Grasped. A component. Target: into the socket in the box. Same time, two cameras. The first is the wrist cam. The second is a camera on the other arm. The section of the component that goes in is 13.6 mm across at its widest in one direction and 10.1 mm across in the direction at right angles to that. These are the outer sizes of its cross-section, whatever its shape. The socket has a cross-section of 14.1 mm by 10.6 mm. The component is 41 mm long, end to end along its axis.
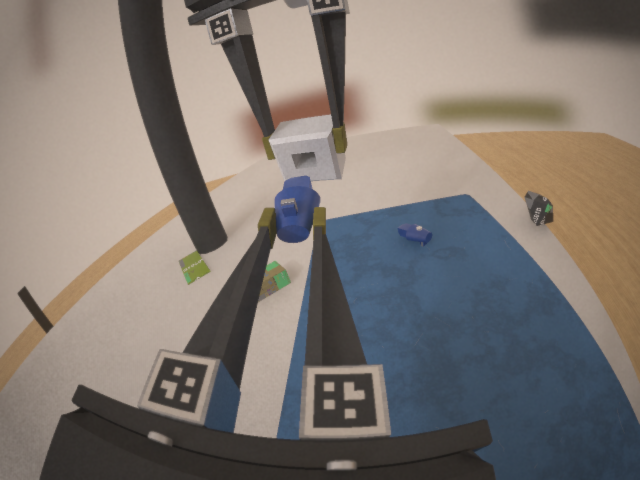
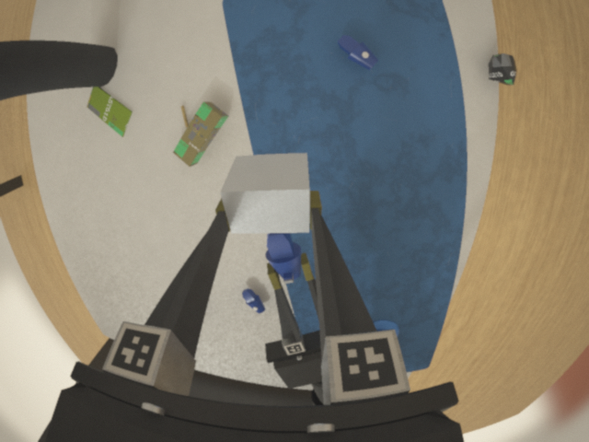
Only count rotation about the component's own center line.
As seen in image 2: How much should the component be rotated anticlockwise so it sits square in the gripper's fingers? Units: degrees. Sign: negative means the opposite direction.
+9
